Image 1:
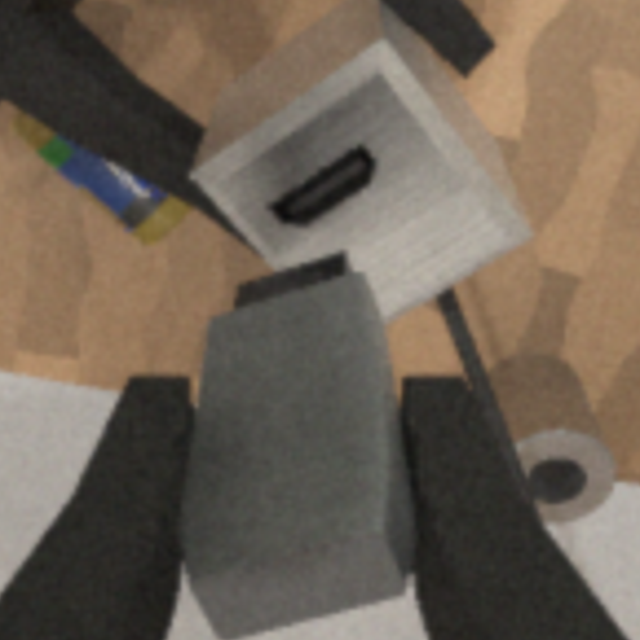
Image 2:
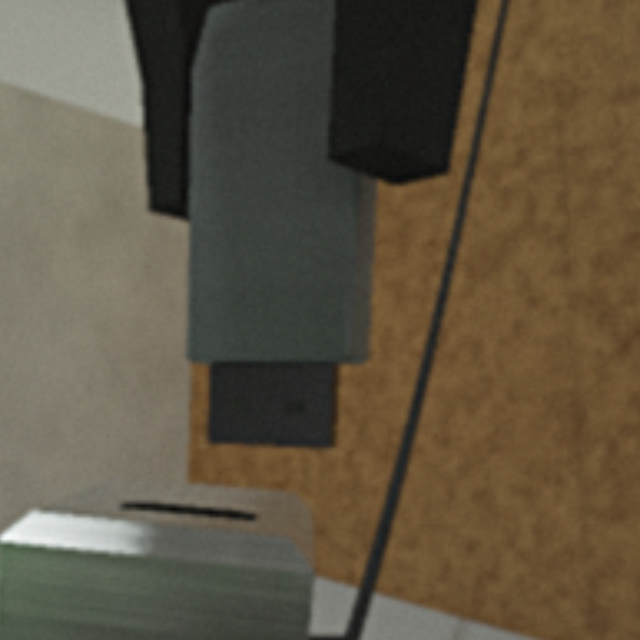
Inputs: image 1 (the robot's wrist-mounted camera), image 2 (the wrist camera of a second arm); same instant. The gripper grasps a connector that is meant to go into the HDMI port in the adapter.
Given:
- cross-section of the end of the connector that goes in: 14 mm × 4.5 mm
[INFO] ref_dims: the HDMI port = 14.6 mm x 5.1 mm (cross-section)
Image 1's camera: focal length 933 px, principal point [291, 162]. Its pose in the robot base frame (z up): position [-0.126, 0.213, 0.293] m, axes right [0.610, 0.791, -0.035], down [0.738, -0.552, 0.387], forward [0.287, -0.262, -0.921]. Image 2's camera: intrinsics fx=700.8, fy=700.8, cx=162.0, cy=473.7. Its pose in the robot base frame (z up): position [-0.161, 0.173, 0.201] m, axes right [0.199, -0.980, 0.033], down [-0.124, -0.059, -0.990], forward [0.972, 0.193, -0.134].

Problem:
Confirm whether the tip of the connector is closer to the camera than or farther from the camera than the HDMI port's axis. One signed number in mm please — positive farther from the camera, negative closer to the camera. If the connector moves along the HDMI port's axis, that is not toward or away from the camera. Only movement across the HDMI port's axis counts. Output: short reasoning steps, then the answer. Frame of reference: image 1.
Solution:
Image 1: tip at [296, 281], HDMI port at [326, 189]
Image 2: tip at [272, 445], HDMI port at [188, 510]
Let g be the gap along the axis, d the offset away from image 1's camera, and s the offset to the right in image 1
s ≈ -2.9 mm
In image 1 it looks 11.4 mm out along the axis: 0.43 g + 0.9 d + 0.03 s = 11.4
In image 2 it looks 7.8 mm out along the axis: 0.98 g + 0.12 d + 0.14 s = 7.8
Solving: g = 7.2 mm, d = 9.3 mm
So: 9.3

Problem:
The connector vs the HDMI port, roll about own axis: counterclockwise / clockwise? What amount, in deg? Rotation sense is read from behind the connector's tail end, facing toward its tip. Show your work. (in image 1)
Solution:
Across its tip, its midline runs from [243, 298] to [351, 264]
Matched to the HDMI port, that would run from [251, 311] to [343, 250]
So it's rolled about 17° clockwise
So: Clockwise, 17 degrees
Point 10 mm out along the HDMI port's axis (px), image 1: [325, 226]
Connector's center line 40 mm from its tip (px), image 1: [297, 529]
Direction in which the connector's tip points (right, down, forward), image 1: [0.00, -0.40, 0.92]
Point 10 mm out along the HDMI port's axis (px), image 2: [194, 417]
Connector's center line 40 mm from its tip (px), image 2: [286, 66]
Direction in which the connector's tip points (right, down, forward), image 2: [-0.02, 0.99, 0.10]
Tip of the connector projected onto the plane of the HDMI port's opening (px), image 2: [267, 509]
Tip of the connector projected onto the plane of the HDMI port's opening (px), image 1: [299, 252]

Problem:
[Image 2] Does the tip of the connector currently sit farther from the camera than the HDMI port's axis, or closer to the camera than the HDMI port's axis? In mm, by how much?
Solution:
Farther, 4.4 mm

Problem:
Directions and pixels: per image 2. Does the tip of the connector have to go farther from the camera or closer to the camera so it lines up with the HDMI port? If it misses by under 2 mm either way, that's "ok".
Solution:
Closer

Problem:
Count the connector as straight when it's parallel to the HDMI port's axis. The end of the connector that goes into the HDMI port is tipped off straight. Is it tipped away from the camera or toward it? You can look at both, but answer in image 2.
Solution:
toward
